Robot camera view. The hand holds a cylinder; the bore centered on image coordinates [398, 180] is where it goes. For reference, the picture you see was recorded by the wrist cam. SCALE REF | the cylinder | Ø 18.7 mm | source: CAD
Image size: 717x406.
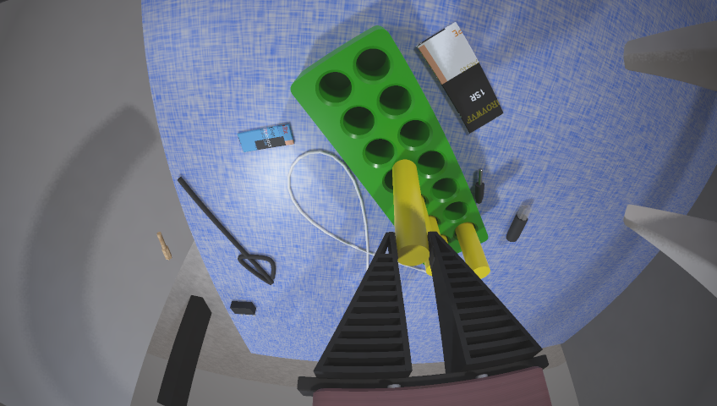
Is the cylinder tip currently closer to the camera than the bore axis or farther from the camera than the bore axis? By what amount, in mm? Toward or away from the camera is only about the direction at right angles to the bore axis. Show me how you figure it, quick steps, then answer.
Tip at (404, 169), bore at (398, 180)
Gap along the axis ≈ 2.3 mm
Pushed straight in, it lands at (404, 168)
Its miss has a component of 11.2 px closer to the camera
Scale that way ≈ 1.07 px/mm
Offset = 11.2 / 1.07 = 10.5 mm
Answer: Closer, 10.5 mm
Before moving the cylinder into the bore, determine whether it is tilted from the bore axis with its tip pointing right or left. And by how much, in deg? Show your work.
Tip at (404, 169)
50 mm back along its center line: (409, 216)
If it were straight, that would be at (414, 214)
The difference has a component of 5.7 px left
At about 1.61 px/mm, that's 5.7 / 1.61 = 3.5 mm
Its rear end leans asin(3.5 / 50) = 4° that way, so its tip points right
Answer: Right, 4°
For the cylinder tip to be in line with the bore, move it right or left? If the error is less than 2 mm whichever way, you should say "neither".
Left
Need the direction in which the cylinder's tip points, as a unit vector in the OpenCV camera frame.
[0.07, -0.66, 0.75]
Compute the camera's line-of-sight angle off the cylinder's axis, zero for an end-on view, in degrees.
35°
